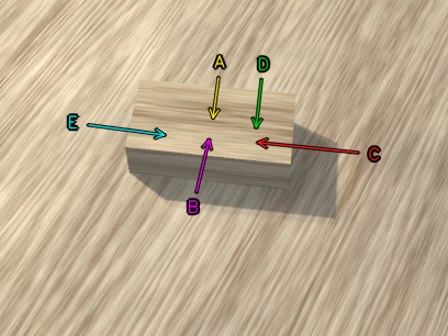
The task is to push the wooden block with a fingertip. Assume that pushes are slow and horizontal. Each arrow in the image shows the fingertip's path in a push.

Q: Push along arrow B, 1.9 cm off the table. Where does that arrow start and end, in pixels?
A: From (196, 192) to (209, 139)

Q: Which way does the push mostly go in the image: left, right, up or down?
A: up

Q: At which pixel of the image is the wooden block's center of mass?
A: (212, 133)

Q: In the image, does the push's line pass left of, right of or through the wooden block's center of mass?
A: Through it

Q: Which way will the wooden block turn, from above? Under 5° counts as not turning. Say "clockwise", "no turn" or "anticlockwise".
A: no turn
